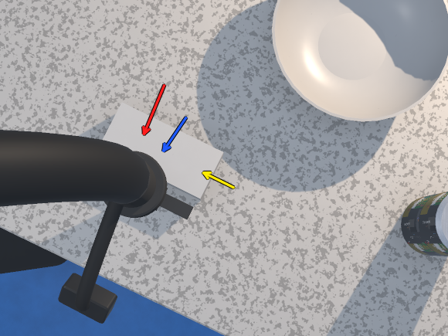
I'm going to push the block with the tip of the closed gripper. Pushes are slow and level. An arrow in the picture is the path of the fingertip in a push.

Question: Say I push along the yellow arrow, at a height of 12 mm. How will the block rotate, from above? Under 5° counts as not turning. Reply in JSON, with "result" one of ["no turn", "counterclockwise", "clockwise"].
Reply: {"result": "no turn"}
